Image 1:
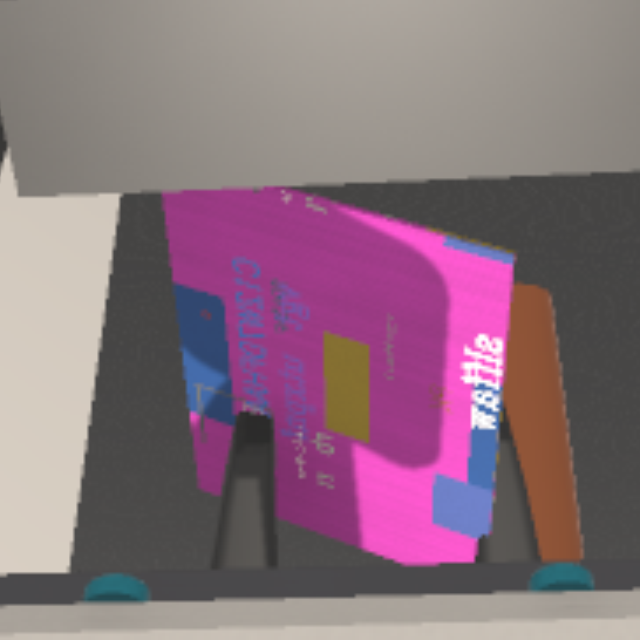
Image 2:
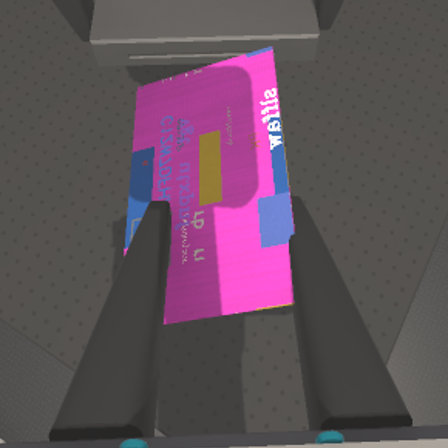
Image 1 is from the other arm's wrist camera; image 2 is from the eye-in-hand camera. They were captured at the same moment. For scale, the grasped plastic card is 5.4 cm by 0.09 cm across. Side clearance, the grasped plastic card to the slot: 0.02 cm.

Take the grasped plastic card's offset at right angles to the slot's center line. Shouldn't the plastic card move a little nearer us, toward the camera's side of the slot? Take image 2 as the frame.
No
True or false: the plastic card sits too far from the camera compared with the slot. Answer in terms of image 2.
False
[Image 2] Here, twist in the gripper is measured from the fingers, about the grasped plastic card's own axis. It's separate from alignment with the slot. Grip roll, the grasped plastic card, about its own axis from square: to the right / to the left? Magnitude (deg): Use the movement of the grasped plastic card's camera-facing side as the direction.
23° left
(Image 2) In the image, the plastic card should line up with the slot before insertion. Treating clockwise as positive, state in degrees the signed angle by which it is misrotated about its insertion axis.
-23°
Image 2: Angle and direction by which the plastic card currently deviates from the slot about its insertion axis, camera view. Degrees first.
23° counterclockwise
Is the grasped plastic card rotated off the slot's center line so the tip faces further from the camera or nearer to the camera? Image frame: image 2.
Further
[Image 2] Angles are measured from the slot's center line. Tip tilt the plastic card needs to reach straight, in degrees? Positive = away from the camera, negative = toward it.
-2°
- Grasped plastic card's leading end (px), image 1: [328, 200]
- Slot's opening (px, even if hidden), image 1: [325, 137]
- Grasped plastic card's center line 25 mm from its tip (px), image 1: [331, 315]
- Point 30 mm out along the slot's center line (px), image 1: [327, 272]
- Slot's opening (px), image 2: [202, 54]
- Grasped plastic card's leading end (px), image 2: [202, 67]
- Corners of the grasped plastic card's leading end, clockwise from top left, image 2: [140, 86], [268, 46], [269, 48], [141, 87]
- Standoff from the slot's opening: 9.0 mm
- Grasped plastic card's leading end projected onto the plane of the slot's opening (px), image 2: [202, 48]
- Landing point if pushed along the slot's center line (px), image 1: [327, 157]
